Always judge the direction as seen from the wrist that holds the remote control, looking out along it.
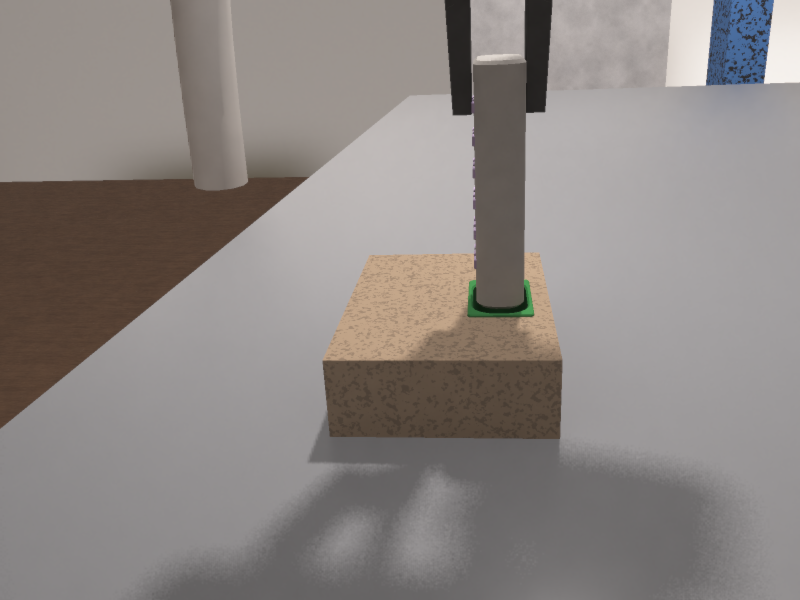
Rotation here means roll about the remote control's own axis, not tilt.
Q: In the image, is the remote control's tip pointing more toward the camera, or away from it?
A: away
